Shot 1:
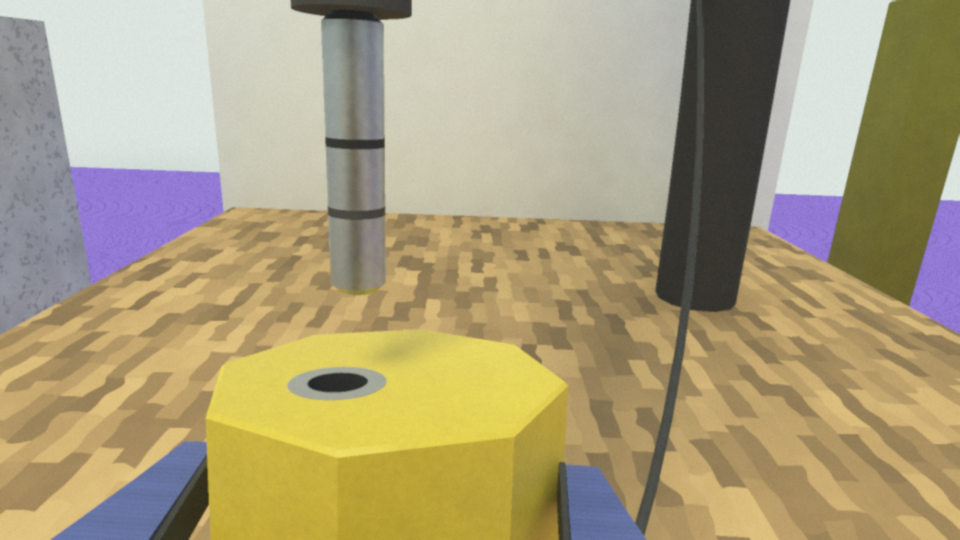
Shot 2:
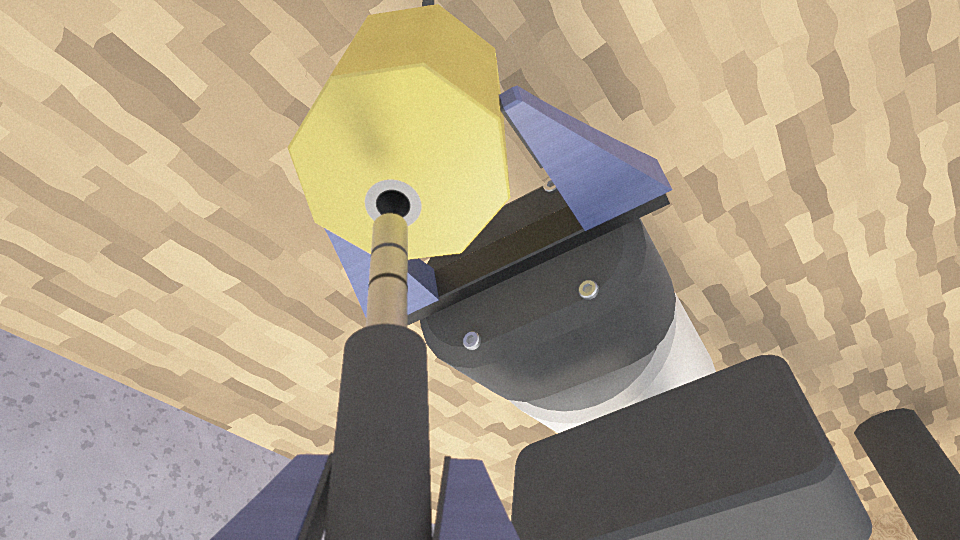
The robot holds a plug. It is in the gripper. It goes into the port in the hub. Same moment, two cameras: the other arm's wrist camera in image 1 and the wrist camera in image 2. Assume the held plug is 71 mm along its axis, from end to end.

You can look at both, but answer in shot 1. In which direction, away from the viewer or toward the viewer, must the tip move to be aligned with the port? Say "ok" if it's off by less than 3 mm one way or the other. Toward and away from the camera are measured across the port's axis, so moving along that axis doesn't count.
ok

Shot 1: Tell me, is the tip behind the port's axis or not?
yes

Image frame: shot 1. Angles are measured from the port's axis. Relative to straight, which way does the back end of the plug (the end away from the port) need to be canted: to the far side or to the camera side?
Far side

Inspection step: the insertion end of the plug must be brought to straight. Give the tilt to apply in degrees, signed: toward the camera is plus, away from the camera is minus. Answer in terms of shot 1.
8°
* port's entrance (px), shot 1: (337, 382)
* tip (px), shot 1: (358, 289)
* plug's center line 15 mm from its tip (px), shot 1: (355, 160)
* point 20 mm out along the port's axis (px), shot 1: (337, 212)
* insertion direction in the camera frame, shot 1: [-0.03, 0.99, 0.15]
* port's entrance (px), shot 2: (393, 204)
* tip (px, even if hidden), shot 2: (390, 224)
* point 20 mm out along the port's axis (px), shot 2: (379, 262)
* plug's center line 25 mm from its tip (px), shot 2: (386, 325)
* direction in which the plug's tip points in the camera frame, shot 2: [-0.09, -0.68, 0.73]
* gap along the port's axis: 11.1 mm
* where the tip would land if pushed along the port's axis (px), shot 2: (397, 194)
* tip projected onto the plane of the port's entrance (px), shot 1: (358, 379)
